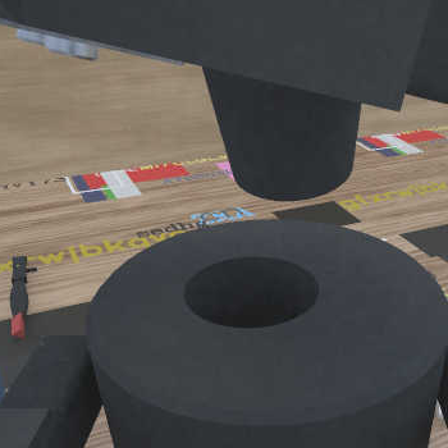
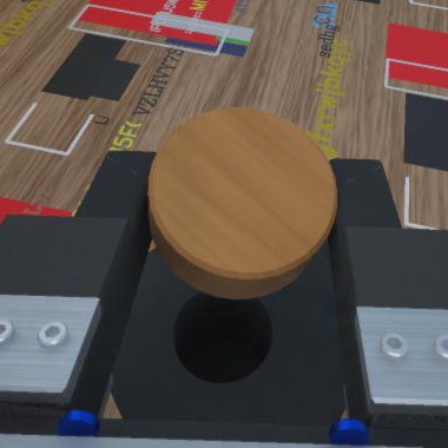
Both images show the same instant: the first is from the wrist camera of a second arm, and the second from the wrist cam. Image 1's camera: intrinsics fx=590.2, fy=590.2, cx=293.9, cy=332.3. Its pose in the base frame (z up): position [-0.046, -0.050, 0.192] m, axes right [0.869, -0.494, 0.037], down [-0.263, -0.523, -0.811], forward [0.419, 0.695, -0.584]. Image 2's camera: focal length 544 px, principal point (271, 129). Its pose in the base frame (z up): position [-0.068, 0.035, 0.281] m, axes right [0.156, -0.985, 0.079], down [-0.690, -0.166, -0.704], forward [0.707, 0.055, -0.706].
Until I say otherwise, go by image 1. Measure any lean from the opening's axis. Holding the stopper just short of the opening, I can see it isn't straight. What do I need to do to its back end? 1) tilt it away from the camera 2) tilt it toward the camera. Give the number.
1
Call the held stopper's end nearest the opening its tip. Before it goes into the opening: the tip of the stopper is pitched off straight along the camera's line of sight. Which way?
Away from the lens
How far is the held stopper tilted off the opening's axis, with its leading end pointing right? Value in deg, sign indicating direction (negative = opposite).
4
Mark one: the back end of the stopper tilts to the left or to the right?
left
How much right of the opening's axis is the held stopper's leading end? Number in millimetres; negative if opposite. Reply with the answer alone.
9.2
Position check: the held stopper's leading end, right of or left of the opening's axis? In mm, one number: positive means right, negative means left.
9.2
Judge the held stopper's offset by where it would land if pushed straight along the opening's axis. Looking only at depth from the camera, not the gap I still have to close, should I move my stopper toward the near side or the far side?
Toward the near side.
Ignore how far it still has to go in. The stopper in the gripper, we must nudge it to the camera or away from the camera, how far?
To the camera, 6.8 mm.
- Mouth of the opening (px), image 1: (251, 289)
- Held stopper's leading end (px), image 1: (292, 166)
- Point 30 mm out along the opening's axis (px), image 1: (244, 151)
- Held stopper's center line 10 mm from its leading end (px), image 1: (289, 119)
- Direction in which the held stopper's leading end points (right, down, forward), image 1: [0.06, 0.67, 0.74]
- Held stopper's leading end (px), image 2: (224, 254)
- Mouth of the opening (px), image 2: (223, 331)
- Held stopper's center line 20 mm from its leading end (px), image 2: (233, 225)
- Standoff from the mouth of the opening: 24.6 mm
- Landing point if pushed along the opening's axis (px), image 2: (225, 295)
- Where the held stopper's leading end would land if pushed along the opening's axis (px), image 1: (292, 272)
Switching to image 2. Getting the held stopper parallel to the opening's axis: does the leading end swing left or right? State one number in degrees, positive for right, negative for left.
6
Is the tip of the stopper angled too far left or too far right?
Too far left
